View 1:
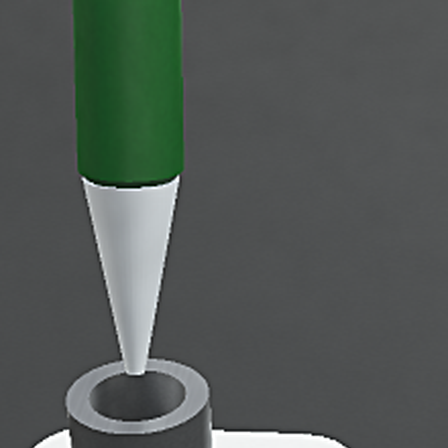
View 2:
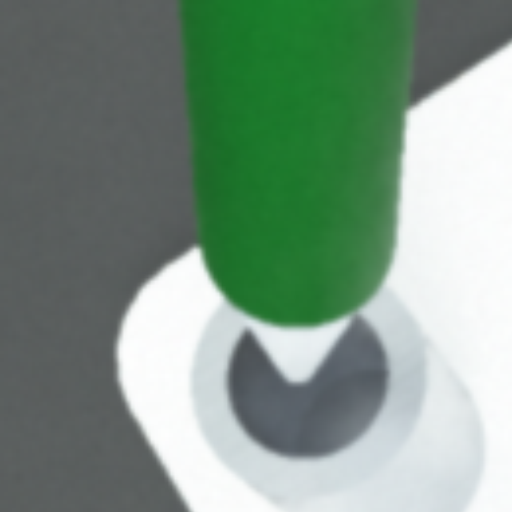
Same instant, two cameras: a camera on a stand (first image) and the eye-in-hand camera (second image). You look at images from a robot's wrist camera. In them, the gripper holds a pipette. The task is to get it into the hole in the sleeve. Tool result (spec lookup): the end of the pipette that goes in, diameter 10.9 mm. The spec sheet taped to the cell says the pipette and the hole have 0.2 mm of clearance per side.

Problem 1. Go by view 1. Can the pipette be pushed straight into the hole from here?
No. Tilt the pipette's rear end 3.5 deg to the left and 13.1 deg toward the viewer, pivoting on its lower end. Then push it straight in.
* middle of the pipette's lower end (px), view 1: [135, 372]
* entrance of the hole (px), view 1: [137, 395]
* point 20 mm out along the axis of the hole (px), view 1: [124, 246]
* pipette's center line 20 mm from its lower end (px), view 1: [131, 206]
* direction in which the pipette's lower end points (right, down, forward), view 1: [-0.02, 0.95, 0.32]
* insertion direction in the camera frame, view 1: [0.01, 0.85, 0.53]
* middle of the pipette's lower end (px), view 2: [297, 367]
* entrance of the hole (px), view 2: [307, 377]
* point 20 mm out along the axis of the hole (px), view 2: [242, 310]
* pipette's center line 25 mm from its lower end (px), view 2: [297, 230]
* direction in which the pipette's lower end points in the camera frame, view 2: [-0.01, 0.23, 0.97]
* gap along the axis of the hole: 3.2 mm
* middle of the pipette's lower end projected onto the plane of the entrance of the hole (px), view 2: [307, 377]
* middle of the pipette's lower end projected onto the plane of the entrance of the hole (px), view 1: [137, 395]
